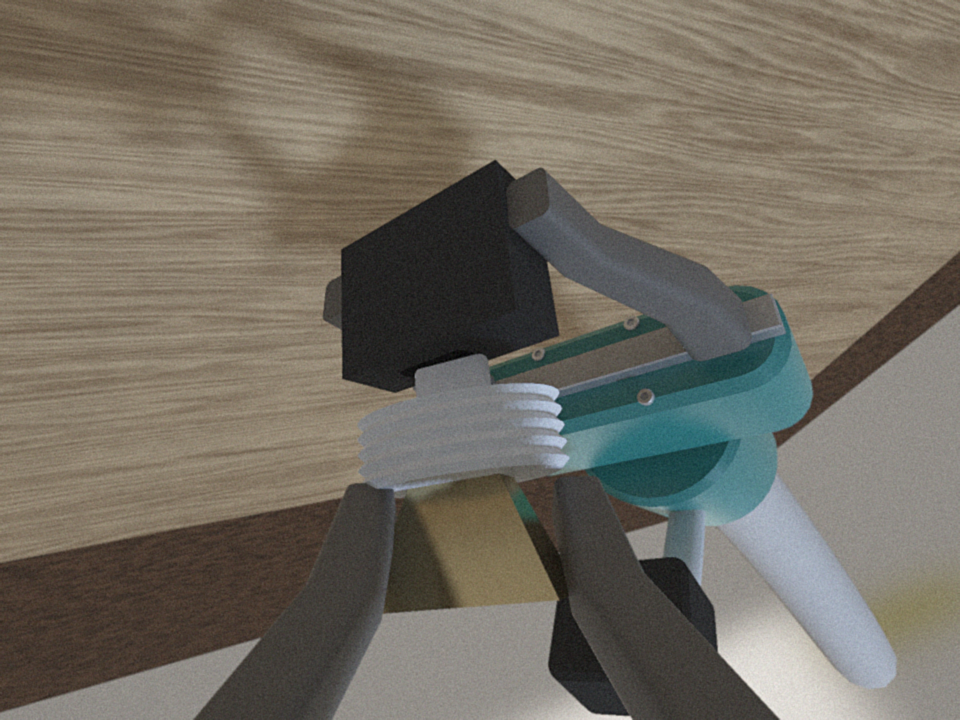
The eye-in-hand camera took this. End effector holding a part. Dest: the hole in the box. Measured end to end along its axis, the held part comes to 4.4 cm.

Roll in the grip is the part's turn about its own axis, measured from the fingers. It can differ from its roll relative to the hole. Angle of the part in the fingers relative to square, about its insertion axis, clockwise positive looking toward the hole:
-25°
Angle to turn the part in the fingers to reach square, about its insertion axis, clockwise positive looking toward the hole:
+25°
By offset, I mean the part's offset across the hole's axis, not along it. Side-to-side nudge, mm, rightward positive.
-3 mm
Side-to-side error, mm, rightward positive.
3 mm
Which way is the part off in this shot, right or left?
It's off to the right.
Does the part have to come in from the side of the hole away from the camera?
No
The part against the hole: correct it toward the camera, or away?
away
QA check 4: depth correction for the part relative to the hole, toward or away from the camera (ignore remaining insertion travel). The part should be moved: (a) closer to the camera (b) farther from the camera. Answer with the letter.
b
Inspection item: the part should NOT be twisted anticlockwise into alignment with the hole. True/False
False
